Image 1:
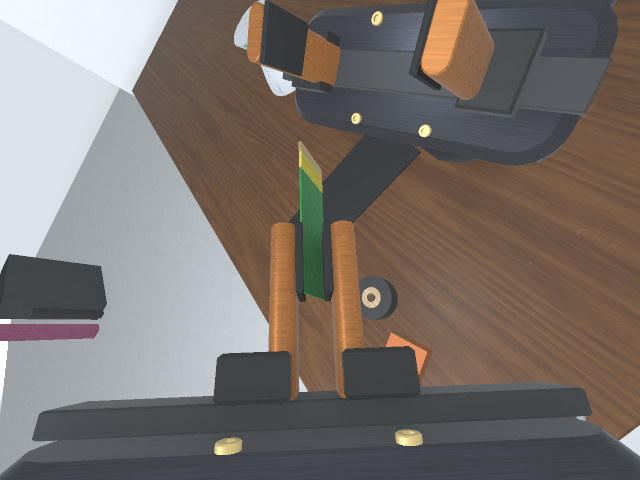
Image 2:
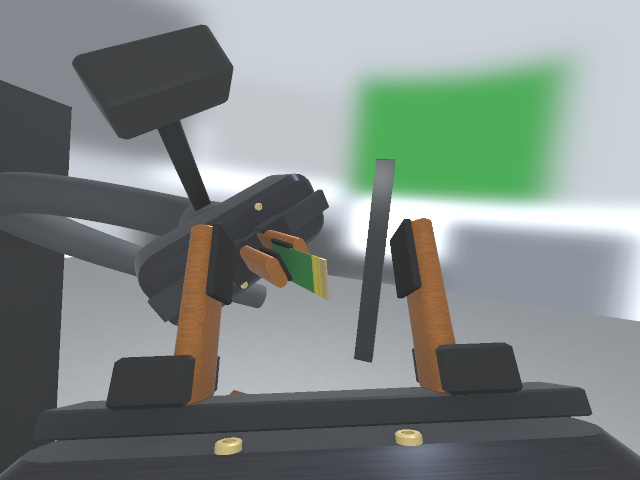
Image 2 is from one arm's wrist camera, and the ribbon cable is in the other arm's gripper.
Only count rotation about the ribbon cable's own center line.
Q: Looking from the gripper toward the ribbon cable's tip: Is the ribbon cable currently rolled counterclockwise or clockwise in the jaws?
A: counterclockwise
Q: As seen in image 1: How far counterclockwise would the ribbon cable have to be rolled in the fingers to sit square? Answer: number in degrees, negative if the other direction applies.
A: -23
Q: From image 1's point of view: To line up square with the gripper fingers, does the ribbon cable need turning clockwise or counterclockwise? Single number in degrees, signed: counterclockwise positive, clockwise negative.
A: -23
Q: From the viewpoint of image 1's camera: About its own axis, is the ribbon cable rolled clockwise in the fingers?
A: no
